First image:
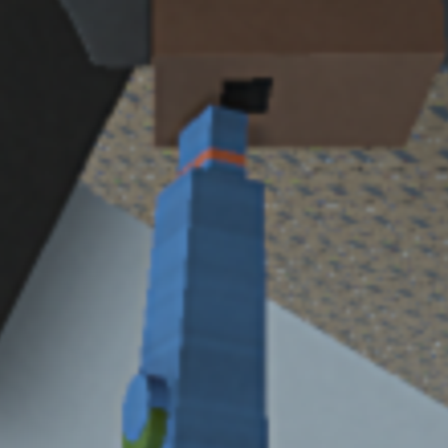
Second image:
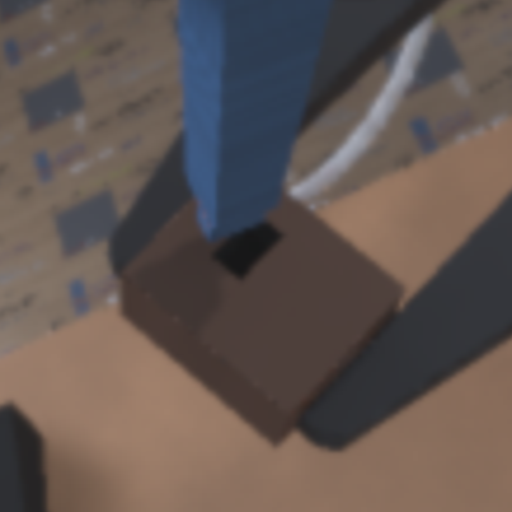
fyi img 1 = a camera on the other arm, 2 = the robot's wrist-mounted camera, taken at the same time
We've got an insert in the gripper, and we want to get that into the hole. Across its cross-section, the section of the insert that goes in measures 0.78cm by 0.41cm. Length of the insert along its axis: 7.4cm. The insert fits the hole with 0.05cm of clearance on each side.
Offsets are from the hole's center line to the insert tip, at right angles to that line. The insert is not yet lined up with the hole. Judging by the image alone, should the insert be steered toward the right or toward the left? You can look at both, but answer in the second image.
Toward the right

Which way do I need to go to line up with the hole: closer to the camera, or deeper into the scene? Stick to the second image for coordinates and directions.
Closer to the camera.

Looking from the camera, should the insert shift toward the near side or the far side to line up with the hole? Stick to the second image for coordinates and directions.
Near side

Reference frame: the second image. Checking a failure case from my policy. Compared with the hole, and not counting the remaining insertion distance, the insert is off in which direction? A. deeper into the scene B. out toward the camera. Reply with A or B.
A

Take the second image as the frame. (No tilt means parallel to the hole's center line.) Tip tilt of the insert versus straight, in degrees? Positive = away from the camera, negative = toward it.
-3°

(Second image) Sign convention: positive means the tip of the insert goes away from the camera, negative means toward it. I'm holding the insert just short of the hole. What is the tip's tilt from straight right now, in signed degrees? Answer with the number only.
-3

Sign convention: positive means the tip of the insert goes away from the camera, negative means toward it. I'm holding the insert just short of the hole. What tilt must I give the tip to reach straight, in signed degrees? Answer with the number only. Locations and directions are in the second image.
3

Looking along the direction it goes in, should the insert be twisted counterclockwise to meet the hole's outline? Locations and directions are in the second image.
Yes.

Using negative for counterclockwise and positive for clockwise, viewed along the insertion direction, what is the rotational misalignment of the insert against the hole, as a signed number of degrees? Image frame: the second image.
+23°

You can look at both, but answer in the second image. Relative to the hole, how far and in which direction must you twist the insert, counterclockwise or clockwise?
Twist it 23° counterclockwise.

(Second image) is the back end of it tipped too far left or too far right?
left

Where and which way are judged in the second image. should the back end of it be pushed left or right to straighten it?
right
